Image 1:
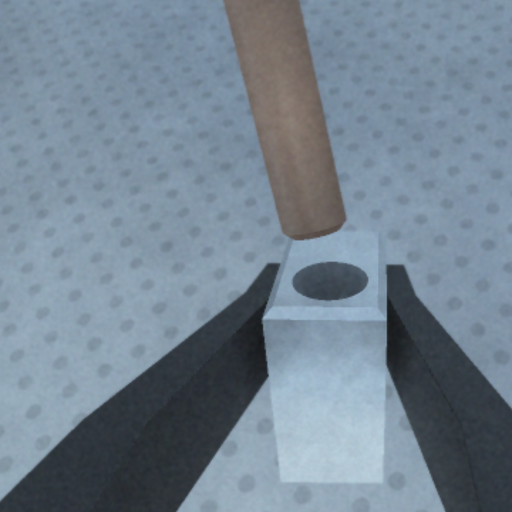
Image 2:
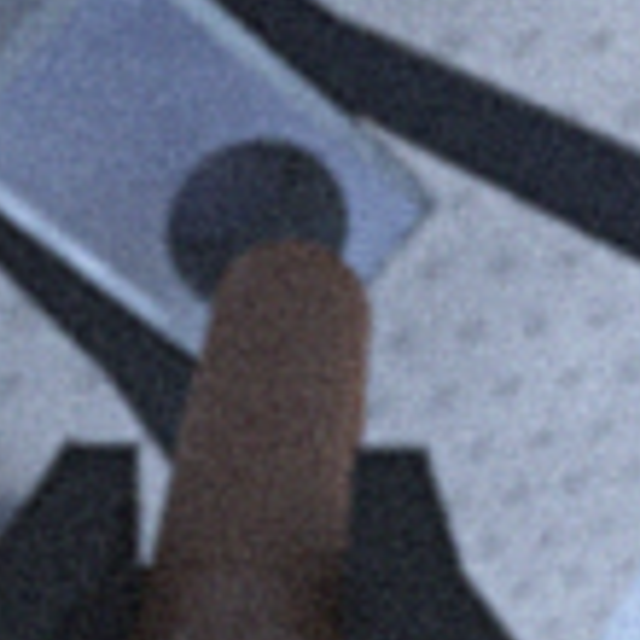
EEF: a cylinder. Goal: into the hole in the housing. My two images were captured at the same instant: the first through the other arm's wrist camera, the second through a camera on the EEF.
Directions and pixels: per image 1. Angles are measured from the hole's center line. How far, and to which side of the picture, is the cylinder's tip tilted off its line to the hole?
10.4° to the right
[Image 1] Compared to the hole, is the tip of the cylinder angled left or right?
Right.
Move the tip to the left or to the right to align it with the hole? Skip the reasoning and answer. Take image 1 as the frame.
right
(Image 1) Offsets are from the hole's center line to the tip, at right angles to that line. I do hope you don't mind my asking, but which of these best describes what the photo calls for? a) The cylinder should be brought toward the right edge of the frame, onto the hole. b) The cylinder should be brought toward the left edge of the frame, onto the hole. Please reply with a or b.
a
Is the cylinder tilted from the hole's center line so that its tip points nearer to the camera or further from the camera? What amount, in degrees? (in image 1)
13.9° nearer
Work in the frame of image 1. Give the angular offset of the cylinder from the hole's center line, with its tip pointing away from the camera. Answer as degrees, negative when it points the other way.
-13.9
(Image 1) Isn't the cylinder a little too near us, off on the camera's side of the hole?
Yes
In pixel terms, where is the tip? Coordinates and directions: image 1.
[316, 232]
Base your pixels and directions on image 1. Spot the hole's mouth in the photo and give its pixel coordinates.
[330, 280]
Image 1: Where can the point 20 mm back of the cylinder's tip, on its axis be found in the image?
[291, 127]
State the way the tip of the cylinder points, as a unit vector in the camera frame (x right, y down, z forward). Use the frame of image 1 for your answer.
[0.19, 0.93, 0.30]
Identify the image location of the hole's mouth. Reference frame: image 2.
[258, 229]
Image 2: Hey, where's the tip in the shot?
[293, 309]
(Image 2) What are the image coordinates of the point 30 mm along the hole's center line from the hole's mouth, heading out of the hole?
[355, 355]
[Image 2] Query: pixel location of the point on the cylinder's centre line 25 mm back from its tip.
[273, 435]
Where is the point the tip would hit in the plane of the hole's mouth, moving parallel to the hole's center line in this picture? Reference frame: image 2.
[258, 262]
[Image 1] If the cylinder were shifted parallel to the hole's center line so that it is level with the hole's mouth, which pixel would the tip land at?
[318, 284]
